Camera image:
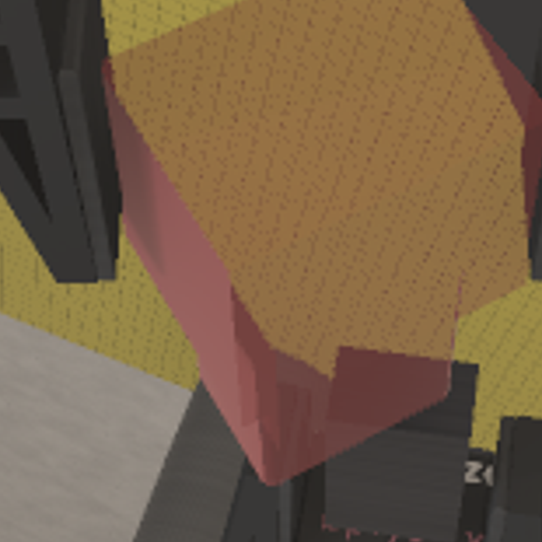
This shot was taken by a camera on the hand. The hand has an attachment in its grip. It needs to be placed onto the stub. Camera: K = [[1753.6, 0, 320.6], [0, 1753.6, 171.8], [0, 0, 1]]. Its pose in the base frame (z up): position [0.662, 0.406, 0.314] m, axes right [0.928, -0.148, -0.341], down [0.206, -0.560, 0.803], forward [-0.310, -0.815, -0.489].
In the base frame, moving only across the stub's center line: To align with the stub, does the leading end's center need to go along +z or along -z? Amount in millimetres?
-z, 2.7 mm

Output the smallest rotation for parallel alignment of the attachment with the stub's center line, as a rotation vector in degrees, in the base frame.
[0, 0, 0]

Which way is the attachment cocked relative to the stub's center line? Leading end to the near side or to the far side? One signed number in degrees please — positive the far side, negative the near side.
0

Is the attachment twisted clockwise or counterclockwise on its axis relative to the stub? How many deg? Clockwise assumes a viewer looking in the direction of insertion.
Counterclockwise, 38 degrees

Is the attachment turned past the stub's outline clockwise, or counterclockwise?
counterclockwise

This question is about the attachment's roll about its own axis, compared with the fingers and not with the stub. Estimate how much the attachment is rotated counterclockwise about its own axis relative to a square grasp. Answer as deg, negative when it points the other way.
30

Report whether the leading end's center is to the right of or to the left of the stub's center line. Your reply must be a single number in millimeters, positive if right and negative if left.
-8.6

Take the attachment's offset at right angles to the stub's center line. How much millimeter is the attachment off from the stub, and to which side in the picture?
8.6 mm to the left

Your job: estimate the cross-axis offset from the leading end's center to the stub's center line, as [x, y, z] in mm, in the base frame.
[8.1, -1.3, -2.7]

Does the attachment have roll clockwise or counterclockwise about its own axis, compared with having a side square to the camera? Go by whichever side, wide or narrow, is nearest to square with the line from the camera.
Counterclockwise

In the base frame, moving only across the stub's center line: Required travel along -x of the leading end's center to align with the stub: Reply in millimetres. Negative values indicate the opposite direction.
-8.1
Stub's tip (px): (403, 391)
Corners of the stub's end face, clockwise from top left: (338, 345), (479, 363), (470, 439), (325, 419)
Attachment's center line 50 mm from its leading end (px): (323, 99)
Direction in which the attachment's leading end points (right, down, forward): [0.00, 0.57, 0.82]
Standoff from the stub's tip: 1.5 mm
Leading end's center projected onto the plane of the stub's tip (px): (323, 389)
